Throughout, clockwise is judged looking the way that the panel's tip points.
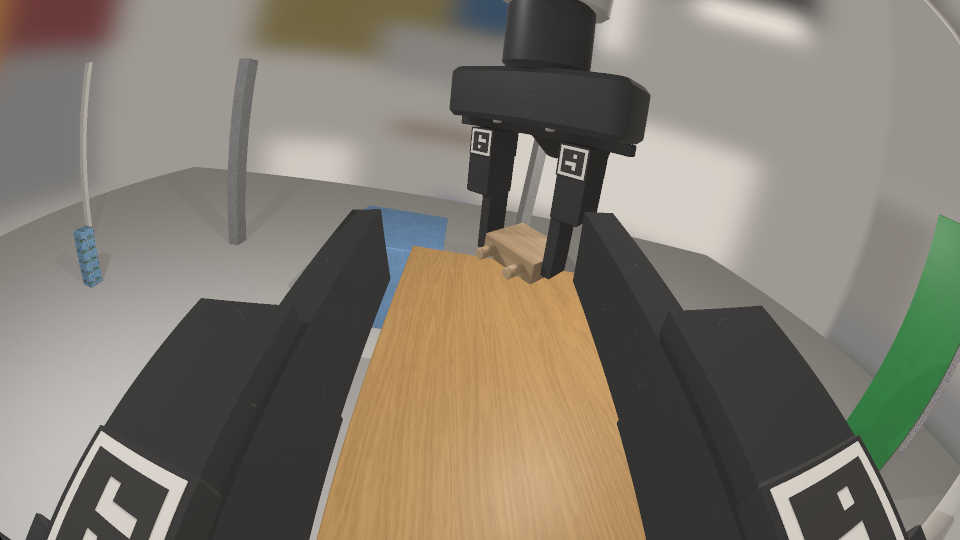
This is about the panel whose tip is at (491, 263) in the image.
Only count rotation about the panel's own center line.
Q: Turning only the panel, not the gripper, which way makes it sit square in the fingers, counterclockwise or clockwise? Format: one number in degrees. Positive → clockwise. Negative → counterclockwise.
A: +6
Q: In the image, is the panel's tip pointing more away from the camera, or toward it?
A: toward
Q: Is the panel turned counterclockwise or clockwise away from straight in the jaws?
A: counterclockwise
